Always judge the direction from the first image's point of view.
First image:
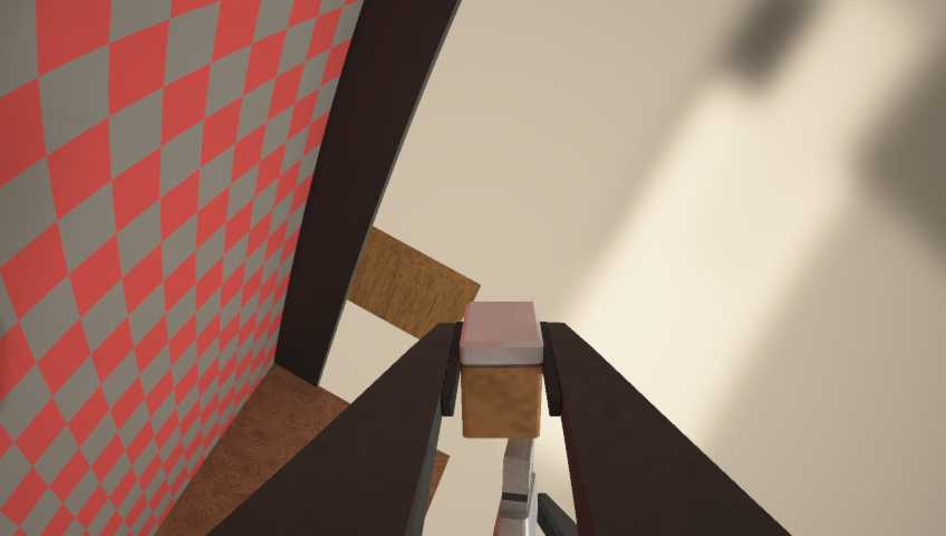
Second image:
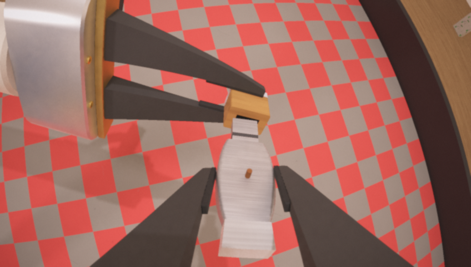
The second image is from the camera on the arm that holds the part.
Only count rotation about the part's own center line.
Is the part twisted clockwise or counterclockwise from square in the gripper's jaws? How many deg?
Counterclockwise, 12°
